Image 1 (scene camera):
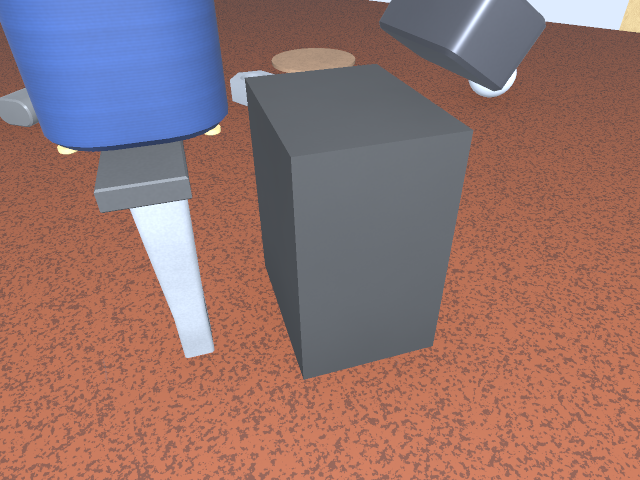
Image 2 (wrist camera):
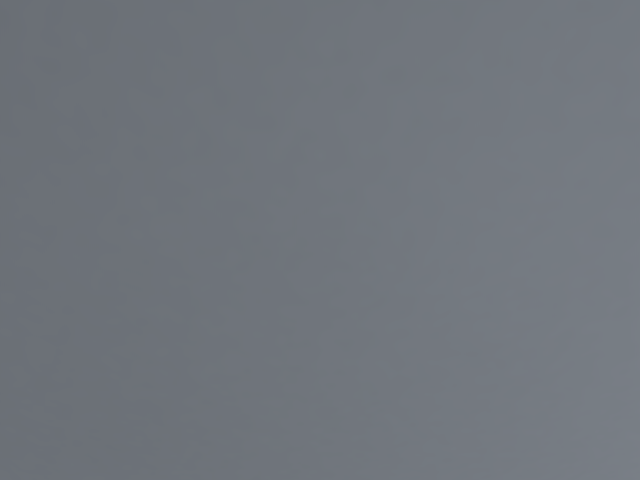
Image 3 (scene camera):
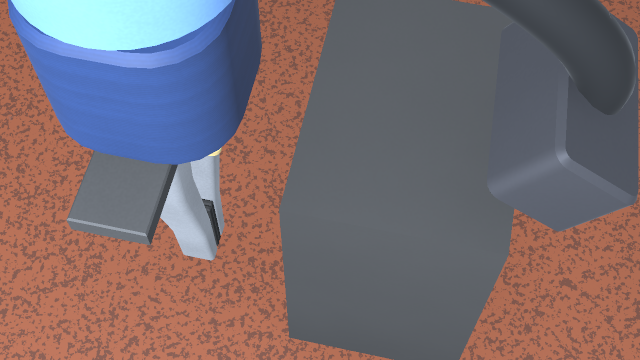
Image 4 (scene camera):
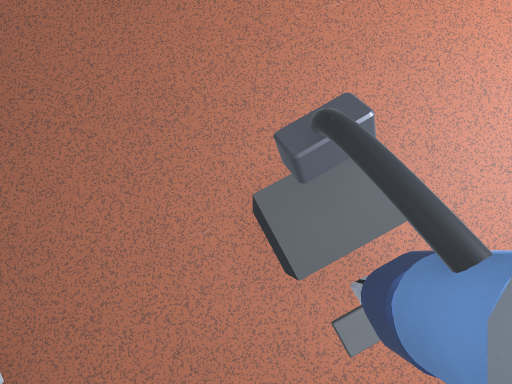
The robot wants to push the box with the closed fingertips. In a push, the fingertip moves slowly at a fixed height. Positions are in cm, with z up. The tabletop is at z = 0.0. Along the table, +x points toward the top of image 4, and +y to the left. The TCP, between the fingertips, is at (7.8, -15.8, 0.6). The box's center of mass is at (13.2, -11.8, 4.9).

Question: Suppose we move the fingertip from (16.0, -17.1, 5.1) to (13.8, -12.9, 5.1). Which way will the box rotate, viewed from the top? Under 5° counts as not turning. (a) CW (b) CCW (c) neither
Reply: c
